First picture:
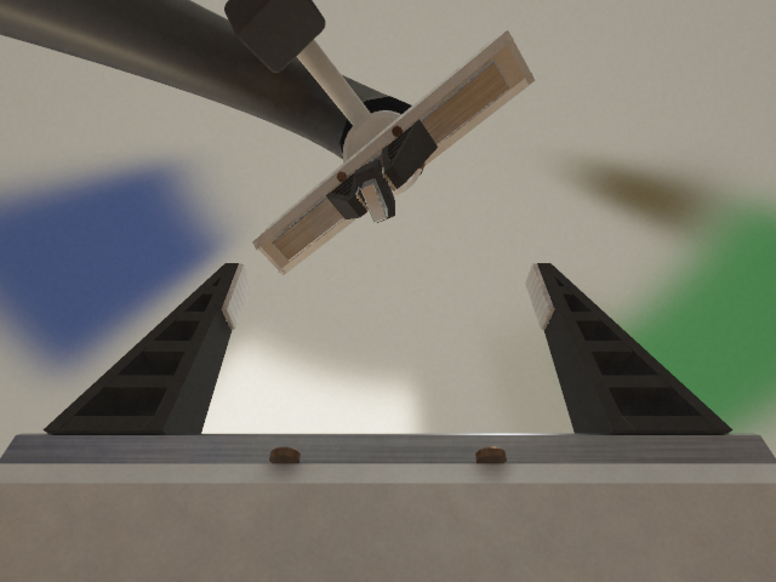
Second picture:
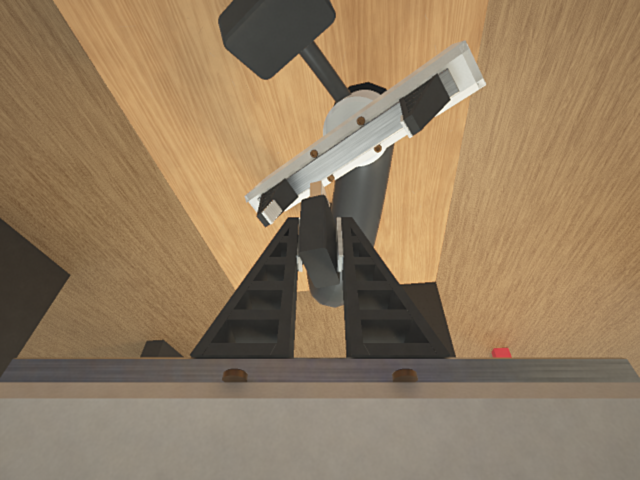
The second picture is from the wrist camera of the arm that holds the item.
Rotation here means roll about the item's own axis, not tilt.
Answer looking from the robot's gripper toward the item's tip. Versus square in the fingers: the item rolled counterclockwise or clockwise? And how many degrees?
16 degrees counterclockwise

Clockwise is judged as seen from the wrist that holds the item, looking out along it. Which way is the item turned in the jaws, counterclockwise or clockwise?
Counterclockwise

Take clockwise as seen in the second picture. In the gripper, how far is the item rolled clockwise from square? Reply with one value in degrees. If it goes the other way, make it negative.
-16
